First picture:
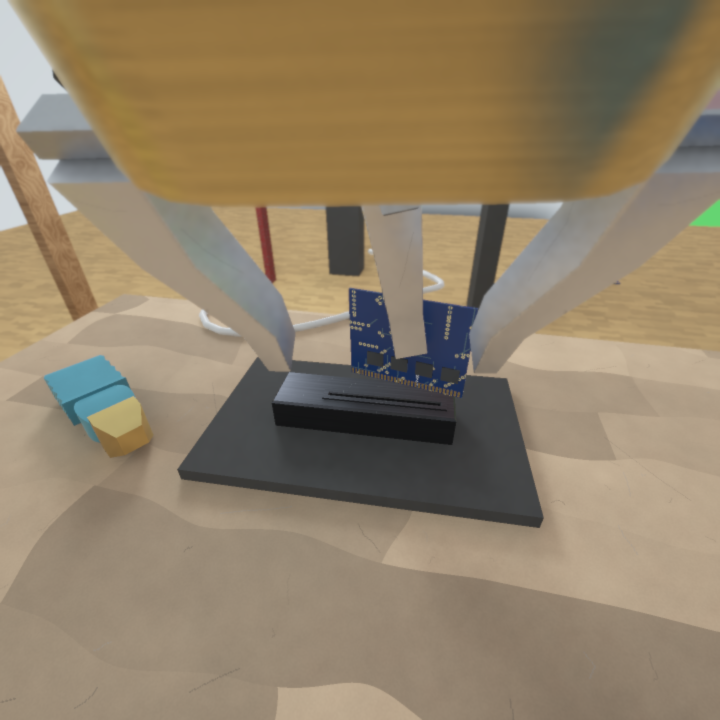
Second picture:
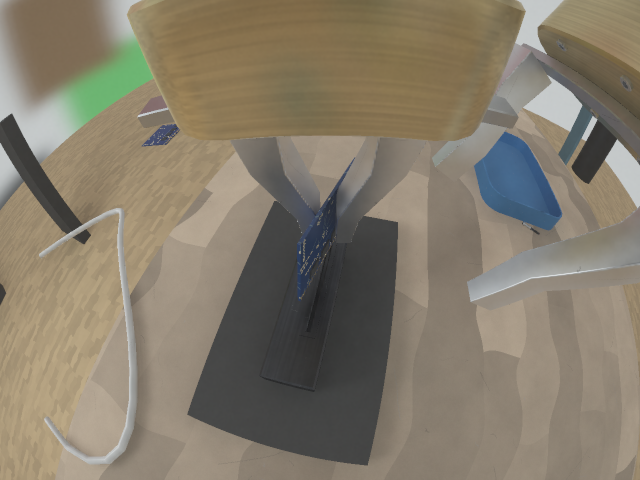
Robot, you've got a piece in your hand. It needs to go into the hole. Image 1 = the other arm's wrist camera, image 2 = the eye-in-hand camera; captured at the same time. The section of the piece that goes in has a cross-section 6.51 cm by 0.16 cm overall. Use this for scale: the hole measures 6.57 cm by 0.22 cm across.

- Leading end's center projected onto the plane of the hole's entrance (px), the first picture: (403, 399)
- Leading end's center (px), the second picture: (323, 257)
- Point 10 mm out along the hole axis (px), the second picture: (321, 274)
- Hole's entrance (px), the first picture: (383, 398)
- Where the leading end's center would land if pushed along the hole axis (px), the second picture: (322, 267)
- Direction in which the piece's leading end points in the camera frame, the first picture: [0.02, 0.81, 0.59]
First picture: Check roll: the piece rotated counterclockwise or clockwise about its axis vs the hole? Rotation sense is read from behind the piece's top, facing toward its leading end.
Clockwise
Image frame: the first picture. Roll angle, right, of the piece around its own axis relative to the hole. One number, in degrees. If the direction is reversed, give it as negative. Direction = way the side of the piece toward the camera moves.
-13
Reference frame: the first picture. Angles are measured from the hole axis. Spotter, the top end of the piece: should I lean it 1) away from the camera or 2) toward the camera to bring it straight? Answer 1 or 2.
1
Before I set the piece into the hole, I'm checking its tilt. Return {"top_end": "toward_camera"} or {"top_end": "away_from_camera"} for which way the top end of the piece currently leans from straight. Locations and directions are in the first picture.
{"top_end": "toward_camera"}
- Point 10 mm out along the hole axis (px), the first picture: (384, 384)
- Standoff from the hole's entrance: 11.2 mm
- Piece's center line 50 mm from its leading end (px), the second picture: (331, 199)
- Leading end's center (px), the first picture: (404, 384)
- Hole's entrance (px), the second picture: (320, 282)
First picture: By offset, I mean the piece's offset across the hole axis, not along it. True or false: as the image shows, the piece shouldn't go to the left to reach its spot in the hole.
False
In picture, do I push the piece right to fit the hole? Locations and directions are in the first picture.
No
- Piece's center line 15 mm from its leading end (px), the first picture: (405, 363)
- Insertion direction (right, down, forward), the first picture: [0.01, 0.84, 0.55]
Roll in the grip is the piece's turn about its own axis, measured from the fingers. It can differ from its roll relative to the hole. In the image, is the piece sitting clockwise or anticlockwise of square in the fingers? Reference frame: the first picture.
clockwise
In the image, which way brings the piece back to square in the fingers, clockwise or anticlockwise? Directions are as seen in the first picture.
anticlockwise
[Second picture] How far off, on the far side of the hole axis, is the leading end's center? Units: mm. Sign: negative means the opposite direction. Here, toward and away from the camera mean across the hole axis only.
11.5
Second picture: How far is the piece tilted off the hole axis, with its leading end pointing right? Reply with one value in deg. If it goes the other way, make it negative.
-3
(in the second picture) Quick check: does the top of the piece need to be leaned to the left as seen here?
Yes.
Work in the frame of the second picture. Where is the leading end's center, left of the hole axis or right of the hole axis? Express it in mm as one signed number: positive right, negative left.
0.9
